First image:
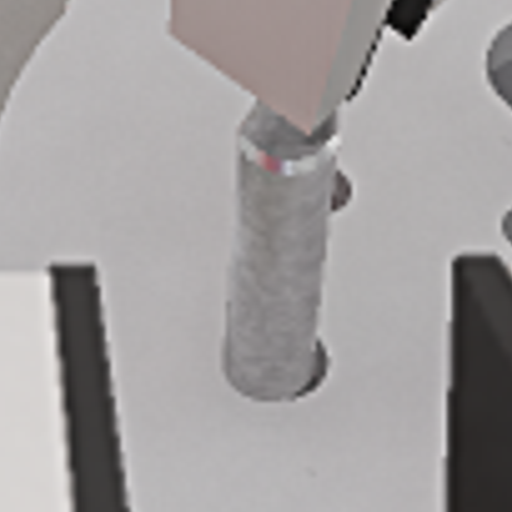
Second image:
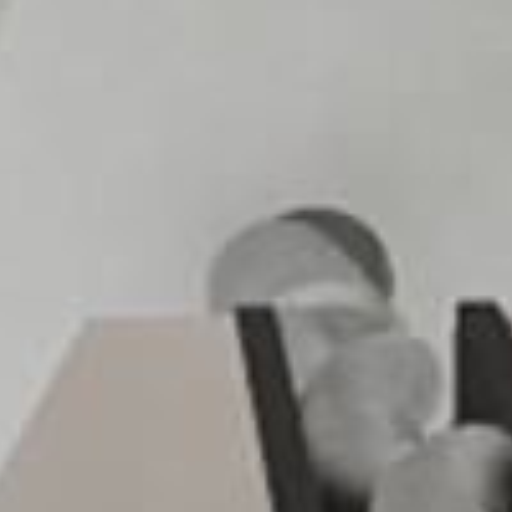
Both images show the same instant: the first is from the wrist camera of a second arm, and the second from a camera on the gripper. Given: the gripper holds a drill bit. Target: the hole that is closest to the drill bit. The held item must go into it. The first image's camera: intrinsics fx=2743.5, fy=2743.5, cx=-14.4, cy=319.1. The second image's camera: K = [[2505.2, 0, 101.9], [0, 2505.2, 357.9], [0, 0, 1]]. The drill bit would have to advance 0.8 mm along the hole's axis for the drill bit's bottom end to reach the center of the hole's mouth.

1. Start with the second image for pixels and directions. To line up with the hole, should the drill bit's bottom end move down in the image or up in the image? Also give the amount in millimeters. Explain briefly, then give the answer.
Leading end at [279, 289], hole at [315, 285]
Gap along the axis ≈ 0.8 mm
Pushed straight in, it lands at [278, 287]
Its miss has a component of 2.9 px down in the image
Scale that way ≈ 14.9 px/mm
Offset = 2.9 / 14.9 = 0.2 mm
So: up, 0.2 mm

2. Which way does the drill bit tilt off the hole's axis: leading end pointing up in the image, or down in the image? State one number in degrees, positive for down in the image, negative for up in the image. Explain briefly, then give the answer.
Leading end at [279, 289]
50 mm back along its center line: [354, 417]
If it were straight, that would be at [330, 455]
The difference has a component of 37.3 px up in the image
At about 21.08 px/mm, that's 37.3 / 21.08 = 1.8 mm
Its tail end leans asin(1.8 / 50) = 2° that way, so its leading end points down in the image
So: 2

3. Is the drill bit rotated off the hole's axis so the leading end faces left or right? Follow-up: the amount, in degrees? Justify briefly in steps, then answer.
Leading end at [279, 289]
50 mm back along its center line: [354, 417]
If it were straight, that would be at [330, 455]
The difference has a component of 23.2 px right
At about 21.59 px/mm, that's 23.2 / 21.59 = 1.1 mm
Its tail end leans asin(1.1 / 50) = 1° that way, so its leading end points left
So: left, 1°

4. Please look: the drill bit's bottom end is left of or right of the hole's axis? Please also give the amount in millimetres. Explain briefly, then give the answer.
Leading end at [279, 289], hole at [315, 285]
Gap along the axis ≈ 0.8 mm
Pushed straight in, it lands at [278, 287]
Its miss has a component of 36.5 px left
Scale that way ≈ 15.09 px/mm
Offset = 36.5 / 15.09 = 2.4 mm
So: left, 2.4 mm
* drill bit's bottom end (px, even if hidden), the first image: [267, 370]
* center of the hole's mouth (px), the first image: [279, 359]
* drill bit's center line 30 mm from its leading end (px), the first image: [284, 184]
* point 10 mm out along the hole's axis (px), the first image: [286, 304]
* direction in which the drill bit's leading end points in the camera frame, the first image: [0.03, 0.62, 0.78]
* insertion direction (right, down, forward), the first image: [0.01, 0.59, 0.81]
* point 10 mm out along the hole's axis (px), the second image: [325, 309]
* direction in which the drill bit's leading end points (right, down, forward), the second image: [0.00, -0.15, 0.99]
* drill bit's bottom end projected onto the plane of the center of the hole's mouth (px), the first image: [267, 374]

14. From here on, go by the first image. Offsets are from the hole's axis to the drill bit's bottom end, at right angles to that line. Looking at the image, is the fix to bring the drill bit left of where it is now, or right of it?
The fix is to bring it right.
